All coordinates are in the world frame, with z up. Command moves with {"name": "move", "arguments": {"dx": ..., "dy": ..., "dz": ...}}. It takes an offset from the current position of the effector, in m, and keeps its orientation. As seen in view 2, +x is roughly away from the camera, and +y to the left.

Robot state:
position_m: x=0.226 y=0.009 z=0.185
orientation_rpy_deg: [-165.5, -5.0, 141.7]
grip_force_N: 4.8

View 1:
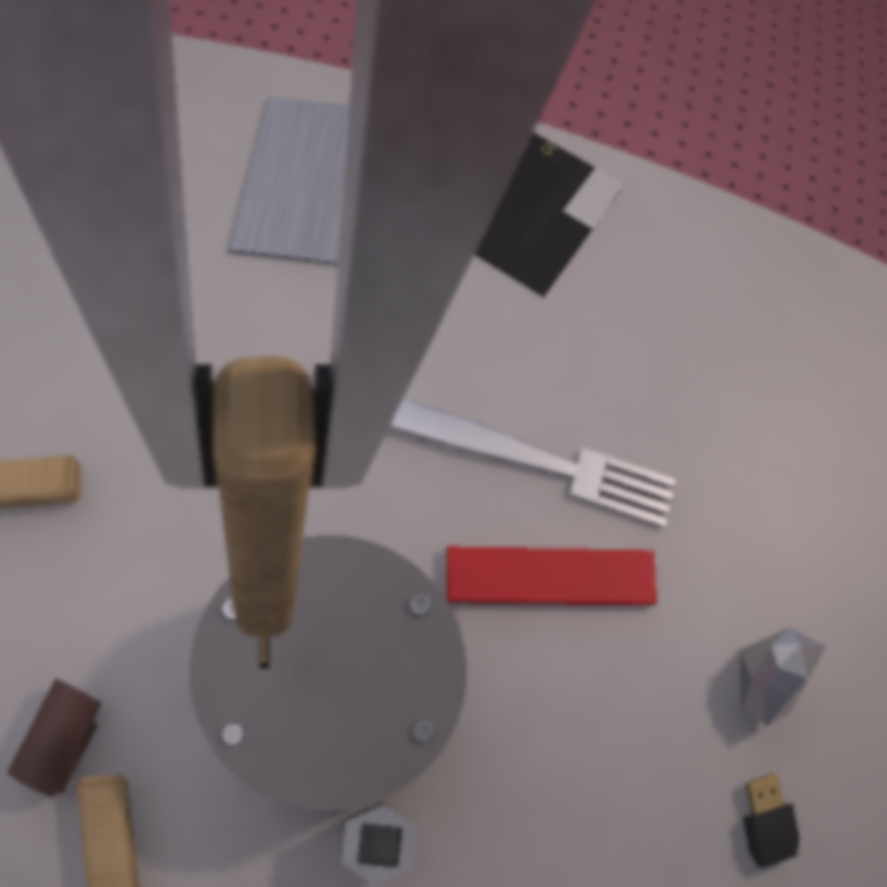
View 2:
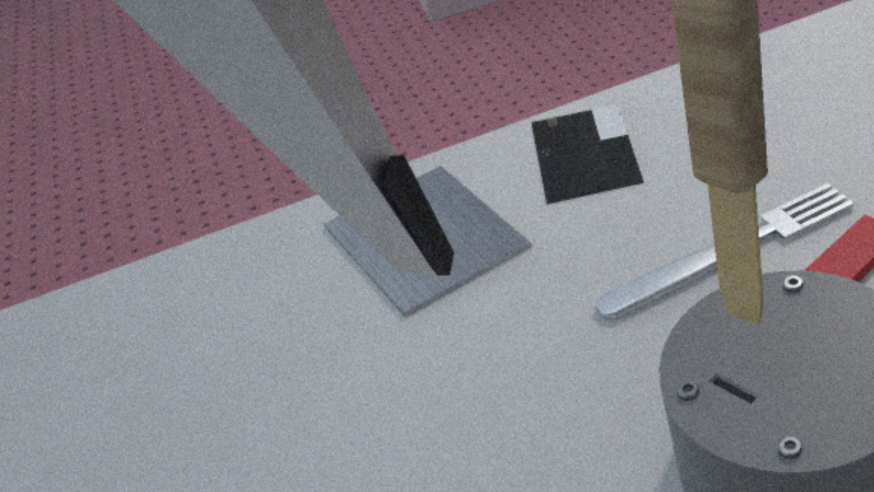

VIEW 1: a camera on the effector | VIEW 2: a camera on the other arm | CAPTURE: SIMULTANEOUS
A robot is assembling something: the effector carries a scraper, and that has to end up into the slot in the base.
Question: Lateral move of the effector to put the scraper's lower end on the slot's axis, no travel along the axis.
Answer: {"name": "move", "arguments": {"dx": 0.001, "dy": 0.005, "dz": 0.000}}
